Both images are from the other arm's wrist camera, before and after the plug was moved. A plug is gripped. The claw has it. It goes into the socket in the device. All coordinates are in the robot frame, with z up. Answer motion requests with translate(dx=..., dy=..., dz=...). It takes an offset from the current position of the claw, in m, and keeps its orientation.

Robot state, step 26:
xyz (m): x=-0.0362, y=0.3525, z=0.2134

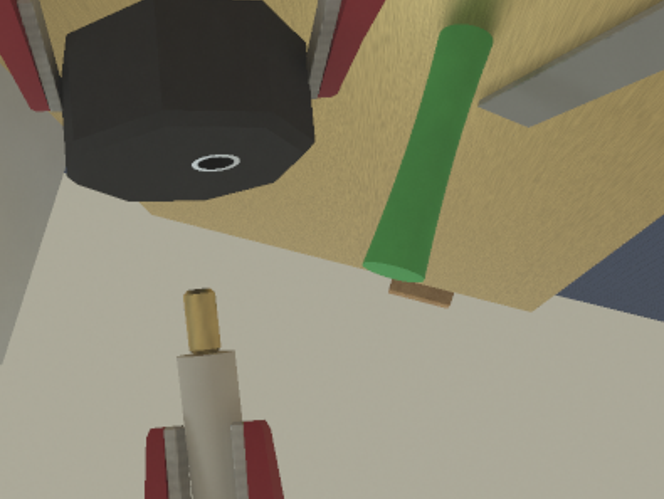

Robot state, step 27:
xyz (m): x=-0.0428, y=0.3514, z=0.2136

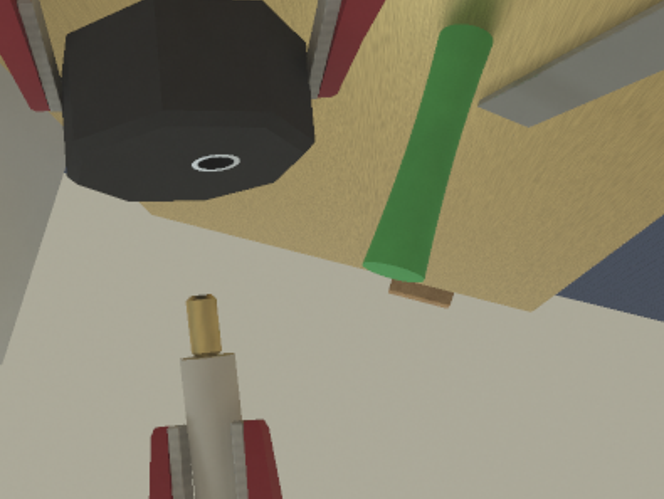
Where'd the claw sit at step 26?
x=-0.0362, y=0.3525, z=0.2134
